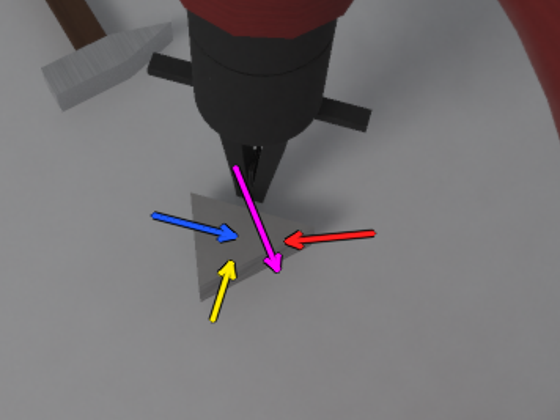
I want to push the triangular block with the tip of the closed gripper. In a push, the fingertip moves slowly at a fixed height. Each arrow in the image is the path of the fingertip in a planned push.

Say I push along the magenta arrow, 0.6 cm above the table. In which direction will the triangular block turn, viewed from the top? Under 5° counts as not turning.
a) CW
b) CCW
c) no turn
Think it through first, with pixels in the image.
The push goes from (235, 167) to (277, 269).
In the image, it goes mostly down.
The center of mass is at (234, 243). Projected to the push's height, it's at (234, 249).
The push's line passes right of the center of mass.
Pushing down, right of the center of mass, turns it clockwise.
Answer: a
